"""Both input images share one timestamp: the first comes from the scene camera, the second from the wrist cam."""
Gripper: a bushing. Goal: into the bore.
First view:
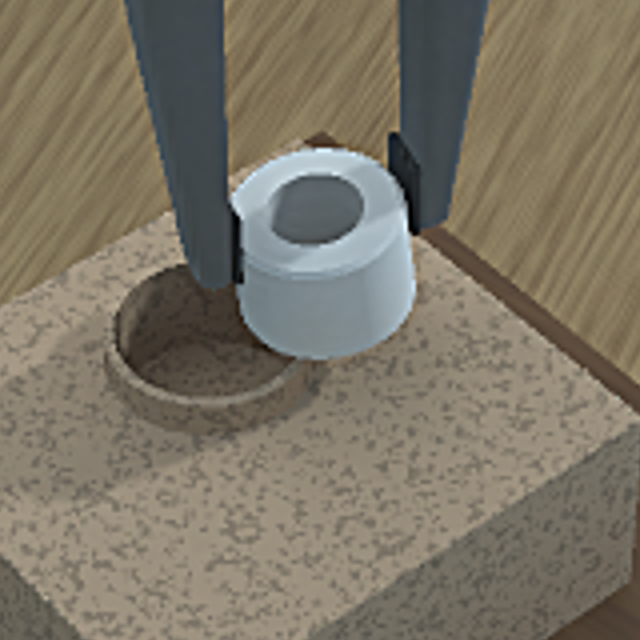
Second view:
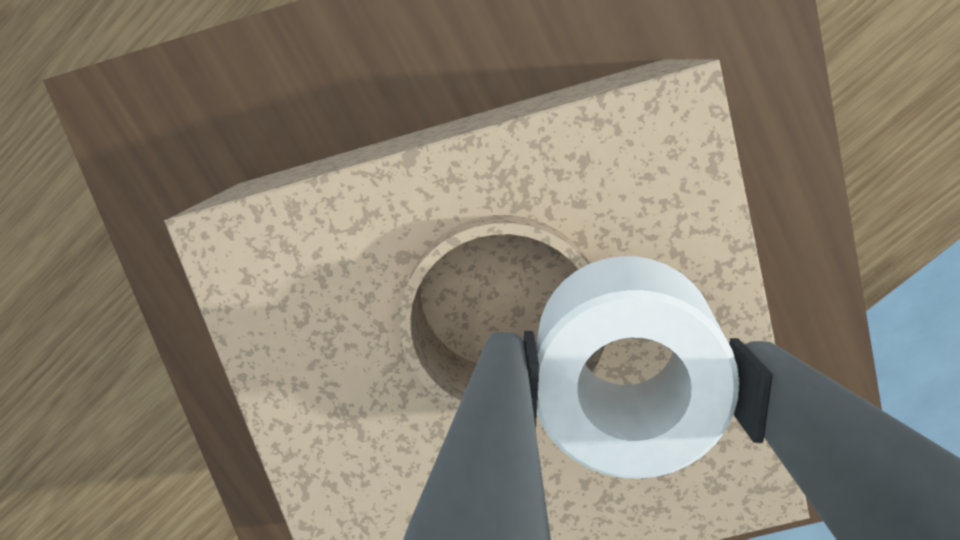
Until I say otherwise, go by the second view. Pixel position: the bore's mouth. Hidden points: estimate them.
(503, 325)

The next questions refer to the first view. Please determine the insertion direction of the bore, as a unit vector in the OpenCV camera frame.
[0.01, 0.72, 0.69]

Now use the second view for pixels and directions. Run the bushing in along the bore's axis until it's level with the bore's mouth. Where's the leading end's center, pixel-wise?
(623, 337)

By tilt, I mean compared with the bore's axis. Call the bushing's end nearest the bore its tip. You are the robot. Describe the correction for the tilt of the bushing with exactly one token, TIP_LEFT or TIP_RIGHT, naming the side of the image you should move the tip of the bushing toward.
TIP_LEFT

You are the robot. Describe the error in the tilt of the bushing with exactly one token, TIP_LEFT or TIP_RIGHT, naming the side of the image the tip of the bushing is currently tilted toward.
TIP_RIGHT

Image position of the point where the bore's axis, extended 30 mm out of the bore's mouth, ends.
(506, 387)

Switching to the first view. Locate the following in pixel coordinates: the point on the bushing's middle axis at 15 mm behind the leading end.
(319, 240)

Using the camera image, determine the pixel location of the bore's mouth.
(209, 327)

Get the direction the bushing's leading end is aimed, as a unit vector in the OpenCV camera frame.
[0.11, 0.69, 0.72]

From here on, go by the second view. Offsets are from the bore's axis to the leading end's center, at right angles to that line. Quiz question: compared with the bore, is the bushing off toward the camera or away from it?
Away from it

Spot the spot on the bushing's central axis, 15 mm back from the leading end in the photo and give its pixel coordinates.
(630, 370)

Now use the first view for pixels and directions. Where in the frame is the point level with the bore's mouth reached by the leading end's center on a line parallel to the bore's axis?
(327, 299)

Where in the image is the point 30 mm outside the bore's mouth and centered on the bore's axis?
(205, 216)

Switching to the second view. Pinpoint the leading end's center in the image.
(625, 340)

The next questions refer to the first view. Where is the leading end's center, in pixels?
(327, 292)

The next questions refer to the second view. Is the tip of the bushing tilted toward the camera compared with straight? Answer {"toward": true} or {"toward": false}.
{"toward": false}
